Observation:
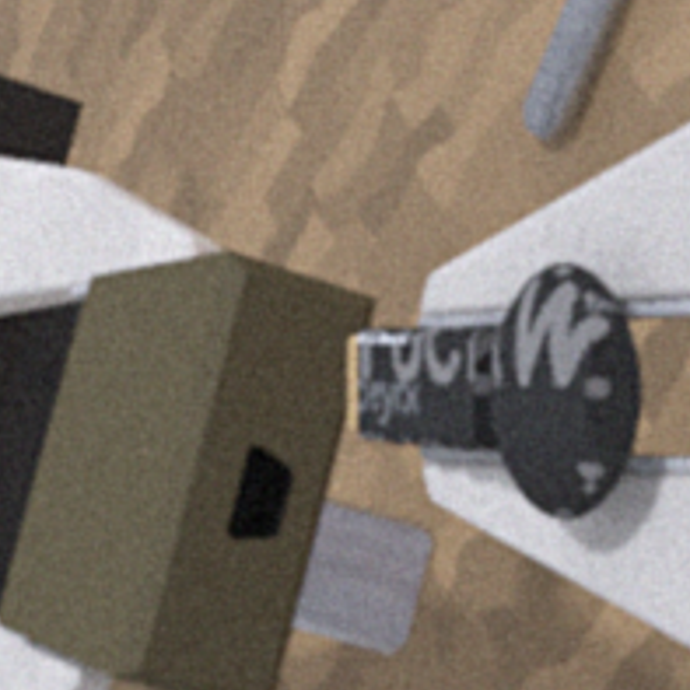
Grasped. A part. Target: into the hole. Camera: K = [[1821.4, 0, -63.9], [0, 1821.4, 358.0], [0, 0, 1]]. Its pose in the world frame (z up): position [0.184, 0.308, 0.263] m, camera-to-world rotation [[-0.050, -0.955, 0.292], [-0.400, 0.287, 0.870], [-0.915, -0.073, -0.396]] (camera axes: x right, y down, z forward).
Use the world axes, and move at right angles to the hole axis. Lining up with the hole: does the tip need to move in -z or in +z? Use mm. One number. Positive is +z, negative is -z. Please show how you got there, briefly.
Move down in the image ≈ 11.0 mm, along [-0.96, 0.28, 0.00]
Move away from the camera ≈ -4.3 mm, along [-0.04, -0.16, -0.99]
z: 11.0 × 0.0 + -4.3 × -0.99 = 4.3 mm
Answer: 4.3
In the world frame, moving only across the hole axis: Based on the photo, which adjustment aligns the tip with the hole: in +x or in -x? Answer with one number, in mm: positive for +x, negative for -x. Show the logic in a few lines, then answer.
Move down in the image ≈ 11.0 mm, along [-0.96, 0.28, 0.00]
Move away from the camera ≈ -4.3 mm, along [-0.04, -0.16, -0.99]
x: 11.0 × -0.96 + -4.3 × -0.04 = -10.4 mm
Answer: -10.4
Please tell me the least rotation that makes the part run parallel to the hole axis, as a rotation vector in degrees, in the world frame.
[3, -1, 1]
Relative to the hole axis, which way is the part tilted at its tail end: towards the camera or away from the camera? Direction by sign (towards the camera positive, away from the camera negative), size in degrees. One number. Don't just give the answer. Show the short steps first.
Tip at (370, 383)
30 mm back along its center line: (542, 390)
If it were straight, that would be at (564, 381)
The difference has a component of 21.2 px towards the camera
At about 12.22 px/mm, that's 21.2 / 12.22 = 1.7 mm
Its tail end leans asin(1.7 / 30) = 3° that way, so its tip points away from the camera
Answer: 3
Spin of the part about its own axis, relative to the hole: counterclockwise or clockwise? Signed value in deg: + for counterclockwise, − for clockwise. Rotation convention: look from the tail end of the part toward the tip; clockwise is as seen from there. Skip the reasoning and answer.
16
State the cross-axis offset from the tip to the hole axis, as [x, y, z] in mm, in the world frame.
[-10.4, 3.8, 4.2]
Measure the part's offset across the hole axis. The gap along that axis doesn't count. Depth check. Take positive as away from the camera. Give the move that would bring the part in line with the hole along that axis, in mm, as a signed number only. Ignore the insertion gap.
-4.3
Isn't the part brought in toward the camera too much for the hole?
No
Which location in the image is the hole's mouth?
(262, 497)
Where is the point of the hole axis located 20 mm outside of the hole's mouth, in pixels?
(361, 510)
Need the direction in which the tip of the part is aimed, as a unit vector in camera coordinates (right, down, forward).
[-0.18, 0.00, 0.98]
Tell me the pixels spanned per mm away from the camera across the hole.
9.8
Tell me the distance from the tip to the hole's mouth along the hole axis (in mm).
12.2 mm
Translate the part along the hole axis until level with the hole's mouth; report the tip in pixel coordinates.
(310, 383)
